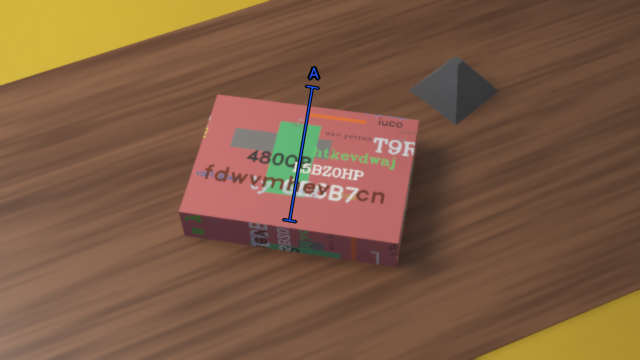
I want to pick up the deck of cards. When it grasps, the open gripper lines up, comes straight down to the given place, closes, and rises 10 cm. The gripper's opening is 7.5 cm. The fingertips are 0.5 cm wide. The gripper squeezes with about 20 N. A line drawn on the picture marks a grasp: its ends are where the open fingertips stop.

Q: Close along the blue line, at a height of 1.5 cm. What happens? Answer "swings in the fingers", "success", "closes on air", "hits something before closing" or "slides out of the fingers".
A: hits something before closing
